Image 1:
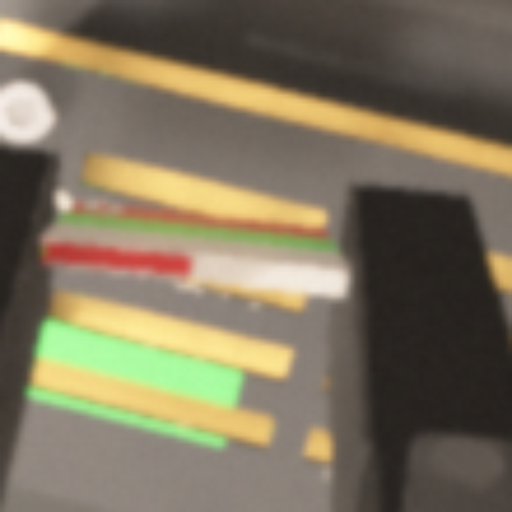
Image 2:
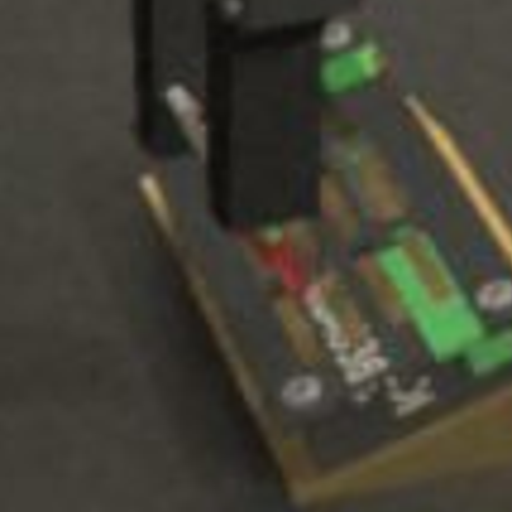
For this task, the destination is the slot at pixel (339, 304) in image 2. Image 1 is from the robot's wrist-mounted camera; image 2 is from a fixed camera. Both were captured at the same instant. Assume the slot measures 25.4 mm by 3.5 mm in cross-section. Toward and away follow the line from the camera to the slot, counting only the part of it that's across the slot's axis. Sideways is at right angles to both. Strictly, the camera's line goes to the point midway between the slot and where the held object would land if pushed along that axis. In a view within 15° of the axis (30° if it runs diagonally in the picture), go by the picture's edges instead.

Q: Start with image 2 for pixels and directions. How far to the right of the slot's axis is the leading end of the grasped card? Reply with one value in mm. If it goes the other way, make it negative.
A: -6.8
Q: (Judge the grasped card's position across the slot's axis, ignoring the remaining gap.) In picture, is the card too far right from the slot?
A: No
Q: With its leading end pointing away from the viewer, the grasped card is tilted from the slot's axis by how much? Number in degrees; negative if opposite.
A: -2.5
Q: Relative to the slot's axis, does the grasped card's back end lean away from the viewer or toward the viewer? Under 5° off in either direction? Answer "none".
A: none
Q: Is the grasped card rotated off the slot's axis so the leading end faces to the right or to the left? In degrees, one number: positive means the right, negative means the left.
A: +5.8
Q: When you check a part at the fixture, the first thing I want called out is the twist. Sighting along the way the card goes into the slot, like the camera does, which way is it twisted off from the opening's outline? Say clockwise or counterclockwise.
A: counterclockwise
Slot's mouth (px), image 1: (185, 267)
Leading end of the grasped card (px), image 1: (198, 224)
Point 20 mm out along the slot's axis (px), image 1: (165, 313)
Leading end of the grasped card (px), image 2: (279, 270)
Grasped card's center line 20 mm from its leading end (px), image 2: (227, 172)
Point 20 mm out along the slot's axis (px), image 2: (301, 204)
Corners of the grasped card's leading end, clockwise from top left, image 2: (248, 248), (259, 241), (311, 293), (300, 301)
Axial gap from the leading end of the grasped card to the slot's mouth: 10.2 mm
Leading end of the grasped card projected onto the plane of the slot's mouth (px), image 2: (299, 321)
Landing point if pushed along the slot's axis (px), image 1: (206, 205)
